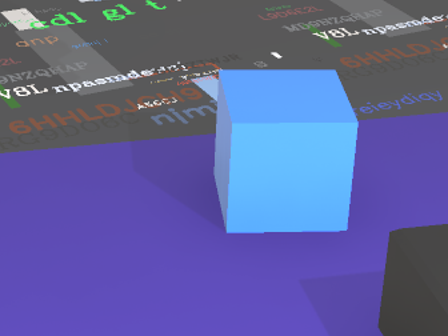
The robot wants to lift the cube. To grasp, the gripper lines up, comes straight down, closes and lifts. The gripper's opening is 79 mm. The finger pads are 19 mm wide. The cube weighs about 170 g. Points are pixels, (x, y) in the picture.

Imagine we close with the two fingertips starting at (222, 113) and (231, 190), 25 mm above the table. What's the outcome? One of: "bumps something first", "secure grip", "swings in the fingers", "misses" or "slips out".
secure grip
